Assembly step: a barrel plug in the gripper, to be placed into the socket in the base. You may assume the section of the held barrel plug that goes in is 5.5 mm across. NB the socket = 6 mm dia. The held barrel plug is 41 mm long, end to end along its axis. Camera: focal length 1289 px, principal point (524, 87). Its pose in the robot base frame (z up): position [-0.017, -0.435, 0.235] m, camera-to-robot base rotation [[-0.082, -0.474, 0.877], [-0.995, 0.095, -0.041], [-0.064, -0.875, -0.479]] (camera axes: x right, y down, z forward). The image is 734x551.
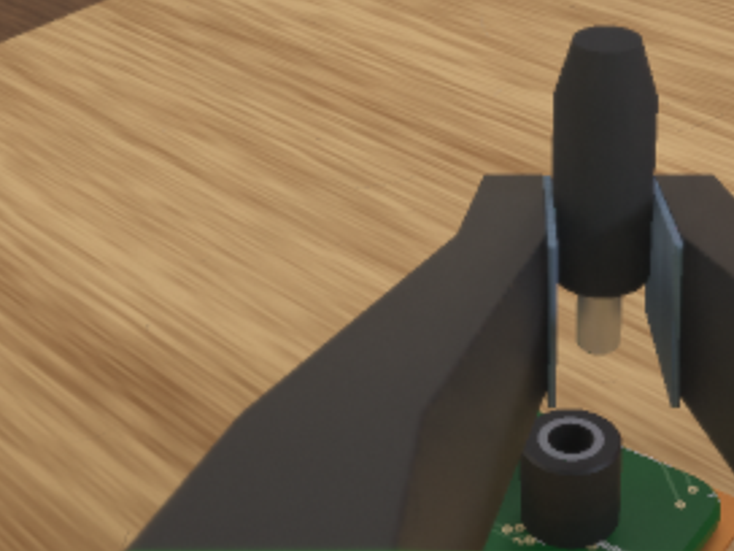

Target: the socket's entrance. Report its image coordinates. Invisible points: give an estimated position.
(571, 438)
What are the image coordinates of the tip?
(598, 346)
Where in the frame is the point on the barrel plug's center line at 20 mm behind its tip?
(602, 204)
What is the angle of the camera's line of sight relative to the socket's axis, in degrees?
51
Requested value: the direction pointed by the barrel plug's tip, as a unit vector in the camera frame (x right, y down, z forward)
[0.00, 0.91, 0.42]
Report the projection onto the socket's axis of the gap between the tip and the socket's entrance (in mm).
13.9
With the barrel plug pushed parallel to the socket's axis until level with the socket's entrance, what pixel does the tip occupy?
(595, 437)
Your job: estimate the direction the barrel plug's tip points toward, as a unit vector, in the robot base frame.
[-0.06, 0.07, -1.00]
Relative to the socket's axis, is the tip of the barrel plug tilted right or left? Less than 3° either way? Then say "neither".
neither
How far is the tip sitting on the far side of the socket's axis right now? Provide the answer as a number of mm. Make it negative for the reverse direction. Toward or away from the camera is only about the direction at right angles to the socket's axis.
0.4
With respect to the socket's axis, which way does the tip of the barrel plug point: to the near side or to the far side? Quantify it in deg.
2° to the far side
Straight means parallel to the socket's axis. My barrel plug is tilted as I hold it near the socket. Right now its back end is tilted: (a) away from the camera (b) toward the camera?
b
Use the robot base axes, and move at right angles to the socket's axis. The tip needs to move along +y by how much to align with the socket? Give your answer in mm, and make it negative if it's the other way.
3.2
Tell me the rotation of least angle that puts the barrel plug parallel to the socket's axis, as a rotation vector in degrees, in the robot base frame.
[0, 2, 0]
